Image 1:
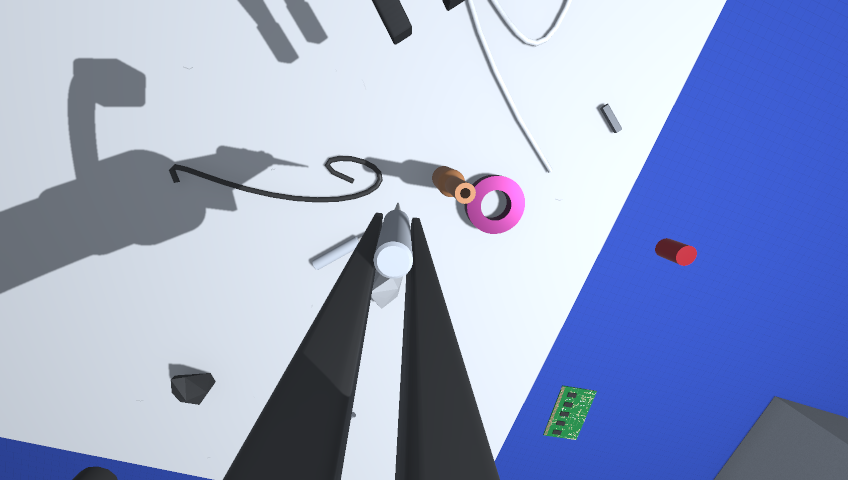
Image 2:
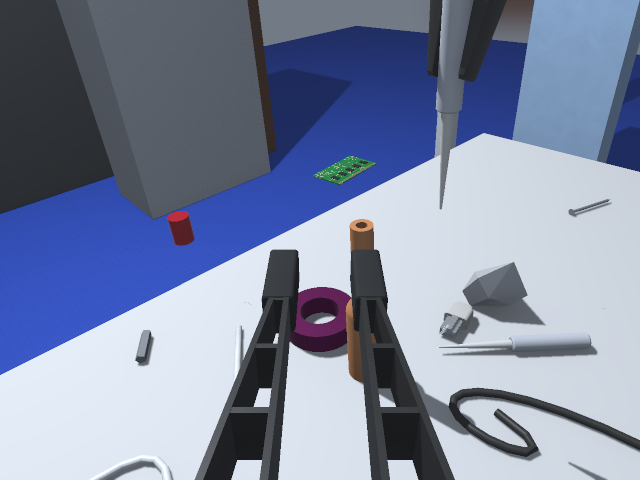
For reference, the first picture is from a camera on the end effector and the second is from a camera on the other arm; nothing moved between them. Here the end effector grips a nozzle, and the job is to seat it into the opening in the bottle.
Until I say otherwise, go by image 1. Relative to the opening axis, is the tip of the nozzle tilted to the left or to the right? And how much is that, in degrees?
0°

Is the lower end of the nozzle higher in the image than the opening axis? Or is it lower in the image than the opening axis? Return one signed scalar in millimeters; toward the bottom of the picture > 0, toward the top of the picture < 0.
3.4

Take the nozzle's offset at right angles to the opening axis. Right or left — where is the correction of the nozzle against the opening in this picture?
Right

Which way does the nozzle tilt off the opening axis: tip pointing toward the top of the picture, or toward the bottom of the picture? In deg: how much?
0°
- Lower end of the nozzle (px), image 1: [398, 203]
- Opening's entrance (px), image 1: [465, 193]
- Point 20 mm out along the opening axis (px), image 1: [471, 197]
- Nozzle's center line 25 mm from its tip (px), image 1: [397, 211]
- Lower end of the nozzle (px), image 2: [440, 208]
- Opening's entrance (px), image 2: [361, 225]
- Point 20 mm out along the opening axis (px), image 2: [360, 193]
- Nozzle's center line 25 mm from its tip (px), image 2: [444, 162]
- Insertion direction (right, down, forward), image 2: [0.06, 0.84, 0.54]
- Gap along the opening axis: 17.8 mm
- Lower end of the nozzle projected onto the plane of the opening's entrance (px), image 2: [438, 238]
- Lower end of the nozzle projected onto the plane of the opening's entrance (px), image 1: [398, 199]
